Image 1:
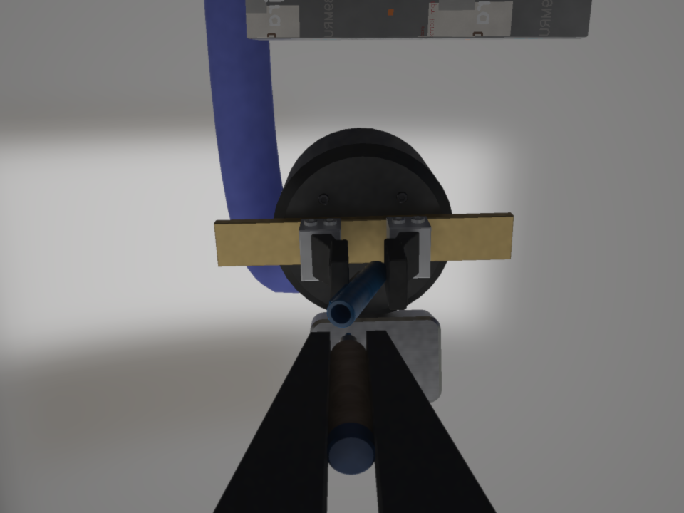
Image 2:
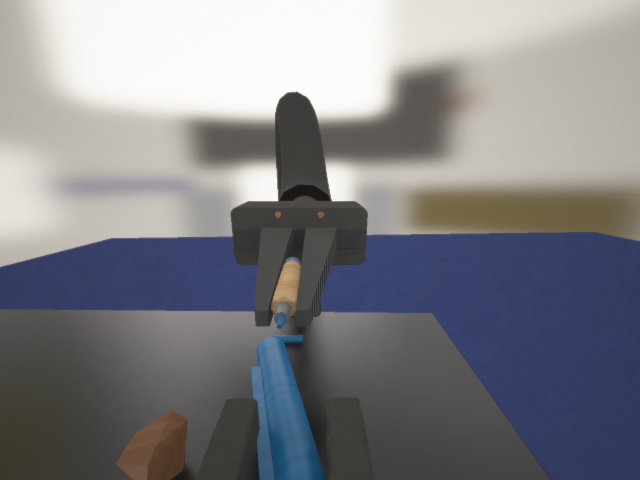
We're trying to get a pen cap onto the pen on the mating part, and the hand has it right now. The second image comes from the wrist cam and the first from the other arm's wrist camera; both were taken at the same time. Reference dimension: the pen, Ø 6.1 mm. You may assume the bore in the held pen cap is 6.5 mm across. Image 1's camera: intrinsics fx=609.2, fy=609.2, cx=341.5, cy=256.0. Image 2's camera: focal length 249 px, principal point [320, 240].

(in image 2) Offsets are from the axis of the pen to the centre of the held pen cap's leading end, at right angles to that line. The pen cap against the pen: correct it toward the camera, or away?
toward the camera
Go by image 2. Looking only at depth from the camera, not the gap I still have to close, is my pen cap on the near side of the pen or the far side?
It's on the far side.
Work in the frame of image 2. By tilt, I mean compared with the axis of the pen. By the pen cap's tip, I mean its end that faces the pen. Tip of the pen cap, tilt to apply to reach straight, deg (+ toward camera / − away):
9°
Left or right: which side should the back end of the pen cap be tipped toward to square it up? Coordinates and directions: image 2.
Left
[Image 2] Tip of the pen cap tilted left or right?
Left
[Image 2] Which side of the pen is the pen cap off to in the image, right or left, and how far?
Left, 1 mm
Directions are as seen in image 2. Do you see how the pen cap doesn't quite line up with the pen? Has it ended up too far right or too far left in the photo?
It's ended up too far left.
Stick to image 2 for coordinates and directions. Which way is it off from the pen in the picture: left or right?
Left
